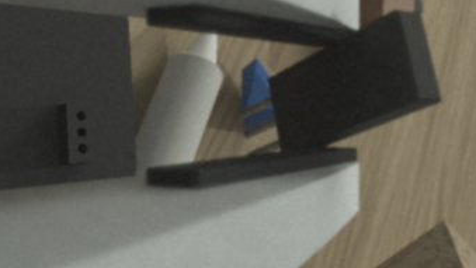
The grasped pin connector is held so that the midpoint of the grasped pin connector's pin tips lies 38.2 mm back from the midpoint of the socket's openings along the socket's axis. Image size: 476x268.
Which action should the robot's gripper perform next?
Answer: Swing the grasped pin connector's back end 9 degrees toward the bottom of the picture, pivoting on its tip. Move the grasped pin connector 4.6 mm toward the top of the picture and 3.5 mm nearer to the camera. Then push it straight in.
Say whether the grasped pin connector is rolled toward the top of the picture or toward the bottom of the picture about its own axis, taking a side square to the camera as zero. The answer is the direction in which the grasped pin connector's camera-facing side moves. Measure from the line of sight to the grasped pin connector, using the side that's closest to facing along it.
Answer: up
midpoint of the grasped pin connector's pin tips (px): (247, 134)
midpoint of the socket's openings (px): (81, 132)
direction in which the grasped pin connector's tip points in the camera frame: [-0.66, 0.29, 0.69]
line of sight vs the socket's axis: 22 degrees
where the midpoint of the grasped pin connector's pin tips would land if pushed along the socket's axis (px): (109, 156)
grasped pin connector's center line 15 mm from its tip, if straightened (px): (331, 121)
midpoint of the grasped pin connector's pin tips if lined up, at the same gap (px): (214, 100)
